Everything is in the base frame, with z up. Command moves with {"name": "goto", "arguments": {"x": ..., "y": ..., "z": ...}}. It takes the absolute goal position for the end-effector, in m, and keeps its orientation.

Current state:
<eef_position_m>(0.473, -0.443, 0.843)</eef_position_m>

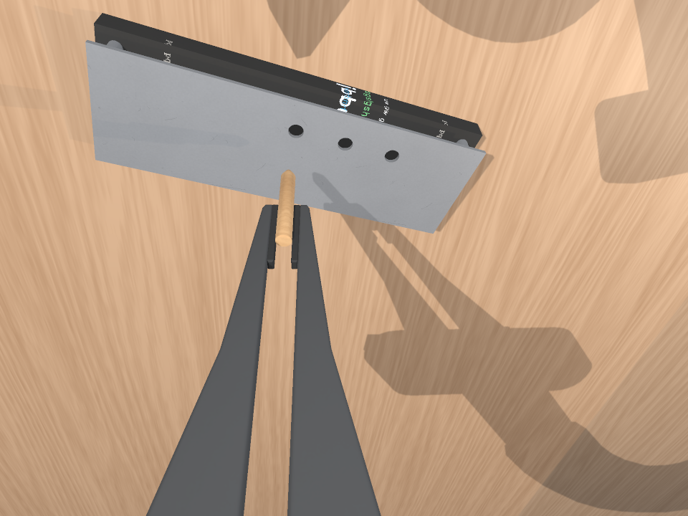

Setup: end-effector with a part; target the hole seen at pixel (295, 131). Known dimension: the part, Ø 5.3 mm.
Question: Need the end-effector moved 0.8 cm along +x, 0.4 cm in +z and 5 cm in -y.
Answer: {"name": "goto", "arguments": {"x": 0.481, "y": -0.493, "z": 0.847}}
